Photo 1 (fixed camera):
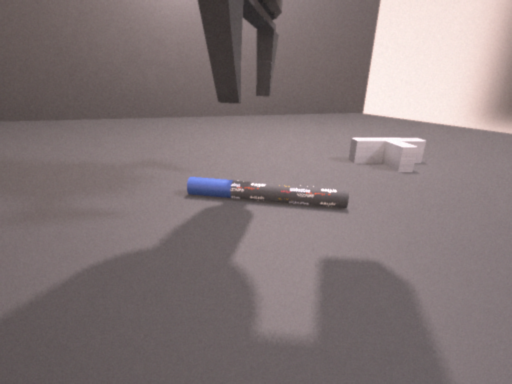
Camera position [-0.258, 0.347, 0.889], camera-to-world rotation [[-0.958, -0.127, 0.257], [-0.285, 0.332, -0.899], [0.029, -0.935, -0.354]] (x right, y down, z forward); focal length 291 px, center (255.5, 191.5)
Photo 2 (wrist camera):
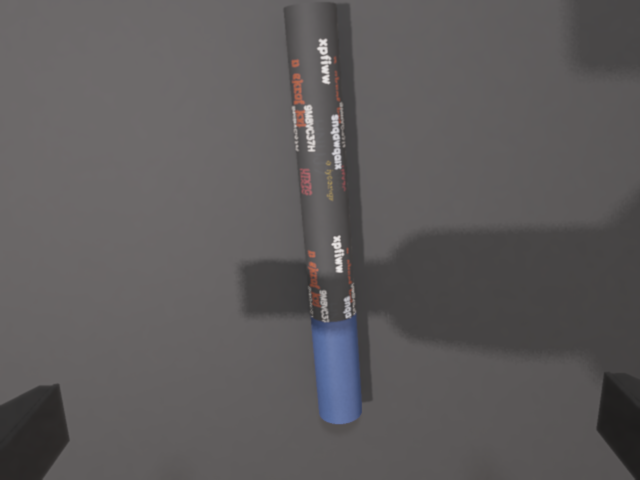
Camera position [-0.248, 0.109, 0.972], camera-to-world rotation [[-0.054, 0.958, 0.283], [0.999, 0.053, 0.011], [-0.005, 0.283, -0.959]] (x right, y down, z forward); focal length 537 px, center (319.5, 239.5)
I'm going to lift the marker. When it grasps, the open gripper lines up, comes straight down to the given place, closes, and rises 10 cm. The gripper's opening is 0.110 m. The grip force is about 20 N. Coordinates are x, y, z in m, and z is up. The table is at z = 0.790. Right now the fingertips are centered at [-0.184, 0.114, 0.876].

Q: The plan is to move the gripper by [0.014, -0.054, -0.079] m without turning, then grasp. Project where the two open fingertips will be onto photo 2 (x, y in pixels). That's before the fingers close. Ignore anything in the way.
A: [18, 306] and [328, 299]

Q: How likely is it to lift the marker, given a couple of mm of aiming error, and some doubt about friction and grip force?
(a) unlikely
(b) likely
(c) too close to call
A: a

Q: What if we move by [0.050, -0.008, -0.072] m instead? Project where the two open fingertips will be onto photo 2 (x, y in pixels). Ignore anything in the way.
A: [146, 412] and [450, 405]
